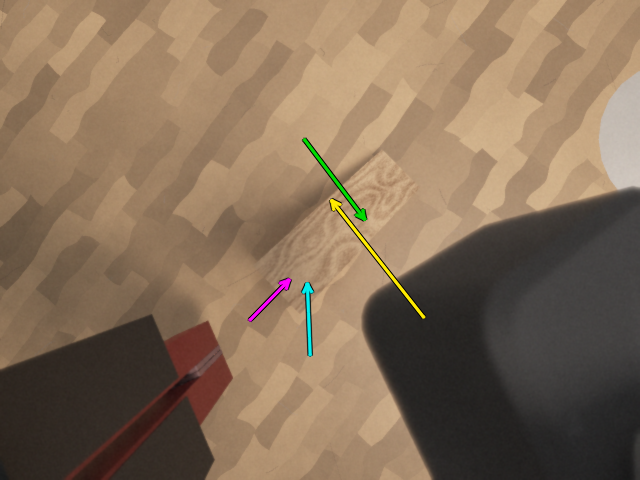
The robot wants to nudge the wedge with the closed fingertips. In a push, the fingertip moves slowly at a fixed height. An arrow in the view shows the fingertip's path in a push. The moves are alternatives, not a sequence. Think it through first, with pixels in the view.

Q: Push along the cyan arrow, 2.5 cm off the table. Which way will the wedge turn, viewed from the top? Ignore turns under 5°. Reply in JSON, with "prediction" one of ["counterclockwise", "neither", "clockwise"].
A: Center of mass: (326, 241)
Path: (310, 354) to (307, 284)
Looking along the push, its line passes 1.0 cm left of the center of mass.
Pushing on the left turns it clockwise.
Answer: {"prediction": "clockwise"}

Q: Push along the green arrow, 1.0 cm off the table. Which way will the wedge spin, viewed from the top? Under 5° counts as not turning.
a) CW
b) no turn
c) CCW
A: Center of mass: (326, 241)
Path: (304, 139) to (364, 218)
Looking along the push, its line passes 2.1 cm left of the center of mass.
Pushing on the left turns it clockwise.
Answer: a
